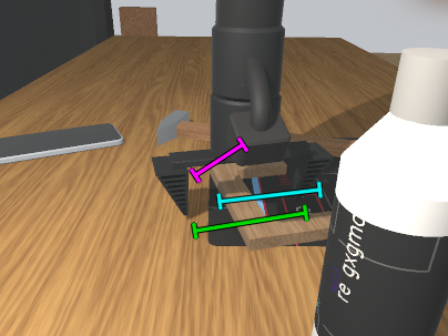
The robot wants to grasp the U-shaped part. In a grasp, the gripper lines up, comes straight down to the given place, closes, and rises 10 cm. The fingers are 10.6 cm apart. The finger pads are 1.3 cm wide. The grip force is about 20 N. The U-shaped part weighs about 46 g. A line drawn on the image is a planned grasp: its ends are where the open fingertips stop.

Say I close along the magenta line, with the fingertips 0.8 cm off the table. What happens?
A finger catches its edge, and pushes it aside.
